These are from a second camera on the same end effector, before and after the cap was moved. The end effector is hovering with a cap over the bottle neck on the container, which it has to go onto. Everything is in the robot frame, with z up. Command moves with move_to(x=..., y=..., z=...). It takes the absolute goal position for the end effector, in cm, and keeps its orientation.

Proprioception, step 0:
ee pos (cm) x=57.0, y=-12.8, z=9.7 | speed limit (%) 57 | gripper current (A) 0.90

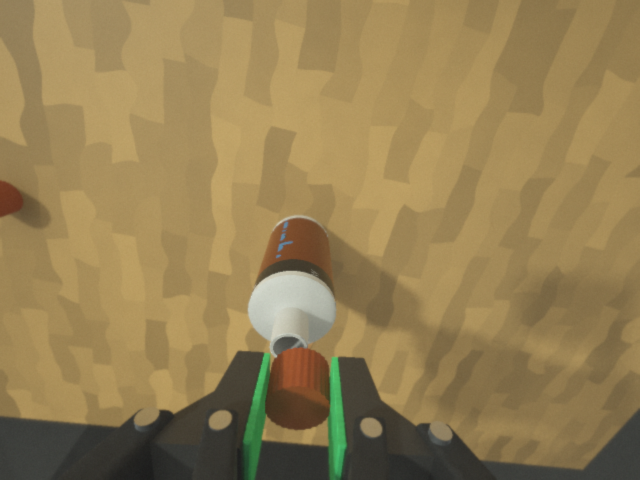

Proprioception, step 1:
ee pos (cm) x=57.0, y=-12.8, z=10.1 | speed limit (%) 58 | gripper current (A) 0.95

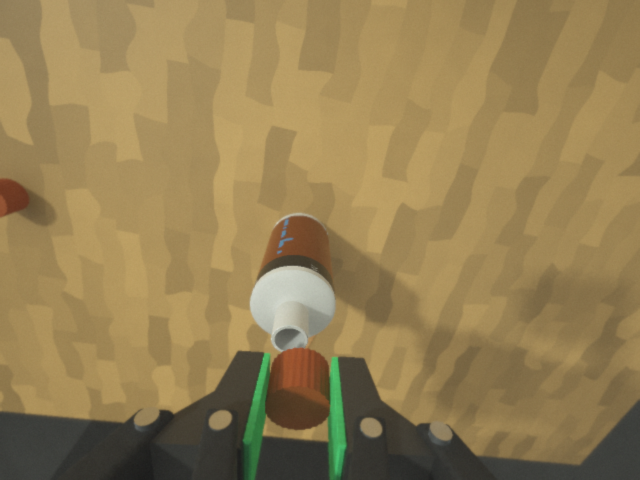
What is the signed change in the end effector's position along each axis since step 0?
x=0.0, y=0.0, z=0.4
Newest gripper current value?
0.95 A
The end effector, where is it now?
x=57.0, y=-12.8, z=10.1
